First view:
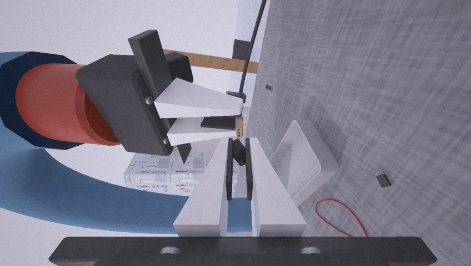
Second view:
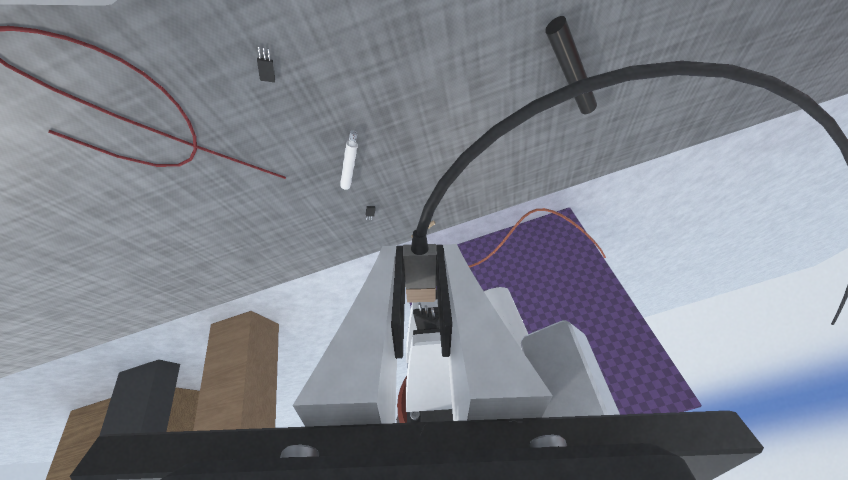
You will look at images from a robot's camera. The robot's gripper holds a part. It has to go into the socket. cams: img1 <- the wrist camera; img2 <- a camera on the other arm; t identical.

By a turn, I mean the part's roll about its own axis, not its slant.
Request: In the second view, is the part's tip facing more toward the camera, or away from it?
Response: toward
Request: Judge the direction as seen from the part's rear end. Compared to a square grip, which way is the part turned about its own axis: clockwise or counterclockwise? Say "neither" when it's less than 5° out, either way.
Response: counterclockwise
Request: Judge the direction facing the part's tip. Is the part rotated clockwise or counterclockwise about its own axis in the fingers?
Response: clockwise
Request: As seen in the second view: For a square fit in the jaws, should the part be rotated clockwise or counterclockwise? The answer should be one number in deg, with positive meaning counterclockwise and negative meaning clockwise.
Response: 30
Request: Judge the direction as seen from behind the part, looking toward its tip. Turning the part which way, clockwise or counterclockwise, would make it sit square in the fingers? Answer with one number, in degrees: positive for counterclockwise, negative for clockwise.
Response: -30
